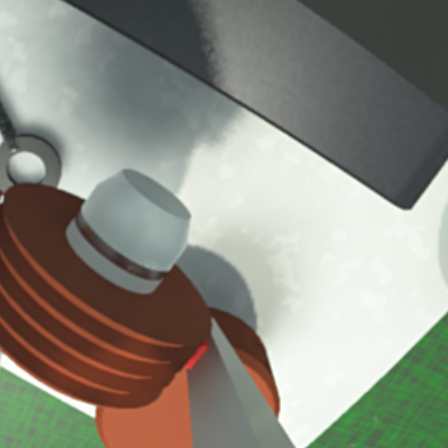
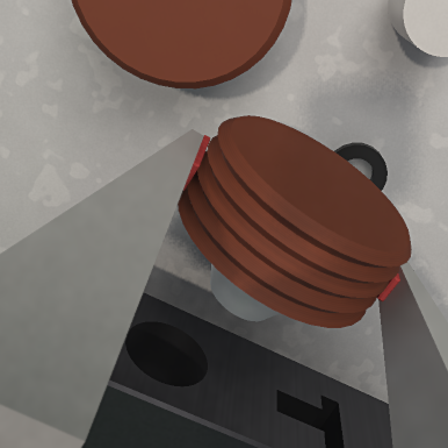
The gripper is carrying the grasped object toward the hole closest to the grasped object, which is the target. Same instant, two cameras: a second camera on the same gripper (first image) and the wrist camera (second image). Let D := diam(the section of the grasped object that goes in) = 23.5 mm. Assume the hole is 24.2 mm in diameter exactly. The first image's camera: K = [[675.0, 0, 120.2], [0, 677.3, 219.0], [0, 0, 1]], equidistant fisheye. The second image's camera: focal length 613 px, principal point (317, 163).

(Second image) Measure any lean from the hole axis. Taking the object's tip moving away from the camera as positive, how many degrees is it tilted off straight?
3°

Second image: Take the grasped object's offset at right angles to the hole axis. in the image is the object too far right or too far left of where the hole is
too far right

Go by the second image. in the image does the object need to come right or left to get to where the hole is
left

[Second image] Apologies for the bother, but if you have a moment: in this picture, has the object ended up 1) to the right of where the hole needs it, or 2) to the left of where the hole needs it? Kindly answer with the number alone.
1

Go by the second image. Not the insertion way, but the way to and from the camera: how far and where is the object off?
2 mm too close to the camera

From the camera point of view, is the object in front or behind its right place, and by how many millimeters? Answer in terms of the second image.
In front, 2 mm

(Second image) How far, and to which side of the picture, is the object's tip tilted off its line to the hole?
3° to the left

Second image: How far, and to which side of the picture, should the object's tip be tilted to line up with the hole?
3° to the right

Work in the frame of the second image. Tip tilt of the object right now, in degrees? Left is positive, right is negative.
+3°
